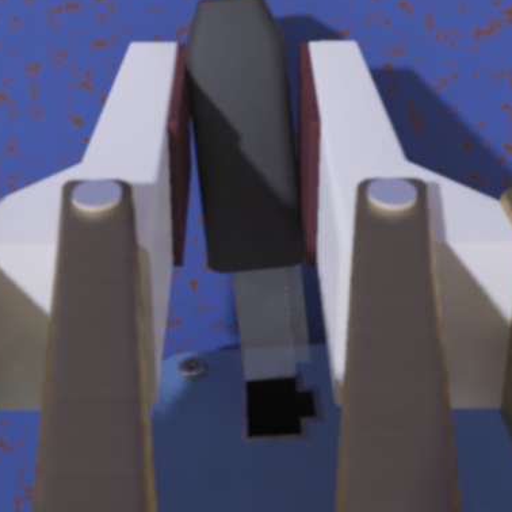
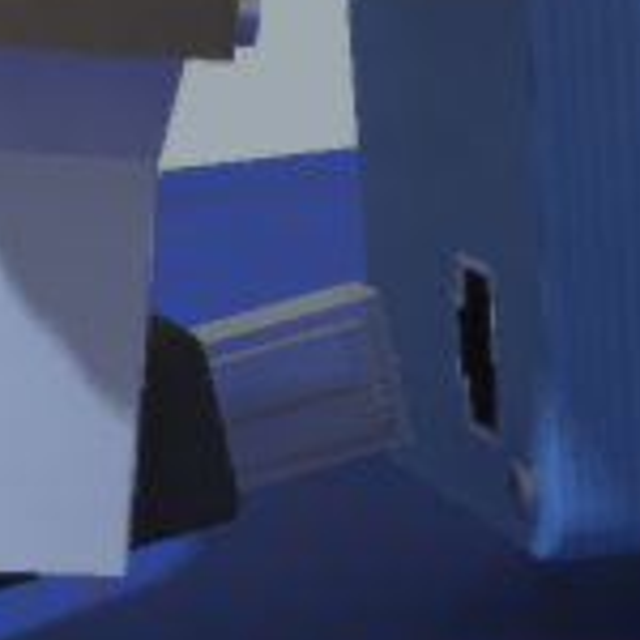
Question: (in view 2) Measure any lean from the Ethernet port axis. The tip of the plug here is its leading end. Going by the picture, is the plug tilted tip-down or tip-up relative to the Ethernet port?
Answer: tip-up

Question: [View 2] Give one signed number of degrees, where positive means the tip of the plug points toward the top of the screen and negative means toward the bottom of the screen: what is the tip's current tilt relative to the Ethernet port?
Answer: 9.5
